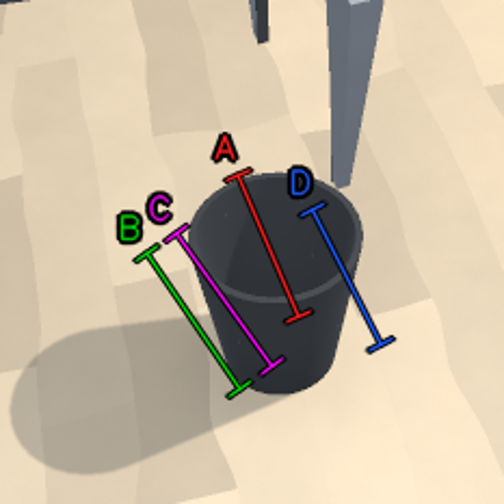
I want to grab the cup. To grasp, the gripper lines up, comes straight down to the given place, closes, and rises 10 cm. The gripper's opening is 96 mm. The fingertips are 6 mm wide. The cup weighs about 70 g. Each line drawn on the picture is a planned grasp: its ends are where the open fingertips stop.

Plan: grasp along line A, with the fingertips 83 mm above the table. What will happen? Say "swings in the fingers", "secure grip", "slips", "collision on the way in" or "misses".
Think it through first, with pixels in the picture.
Open fingertips: (238, 175) and (298, 316)
Way in: clear.
The fingers overlap it by 7 mm from their tips.
Width at the pads: 82 mm
Once gripped, the pads press on it head-on.
Weight: about 70 g
Center of mass: (278, 298), 7 mm horizontally from the middle of where it's gripped
The pads can hold that.
Answer: secure grip
